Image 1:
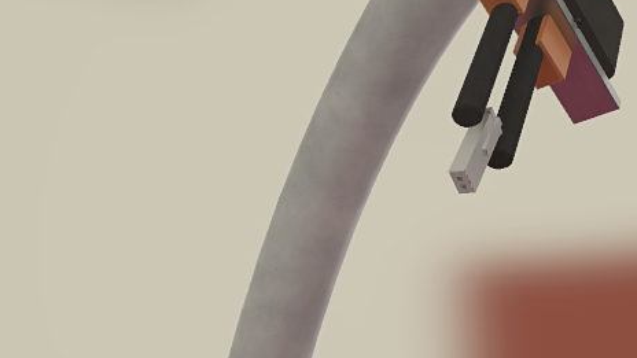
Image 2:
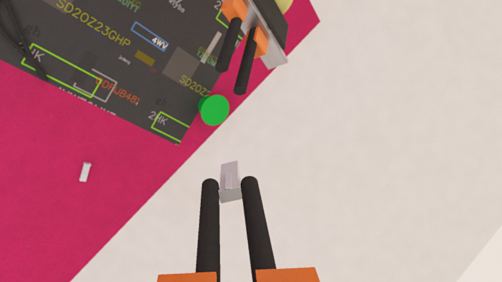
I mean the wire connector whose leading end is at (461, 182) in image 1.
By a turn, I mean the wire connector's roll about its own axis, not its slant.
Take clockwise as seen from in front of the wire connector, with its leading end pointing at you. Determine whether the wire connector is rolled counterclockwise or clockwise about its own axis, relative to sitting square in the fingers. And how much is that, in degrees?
12° clockwise
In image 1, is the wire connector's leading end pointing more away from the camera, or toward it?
Toward
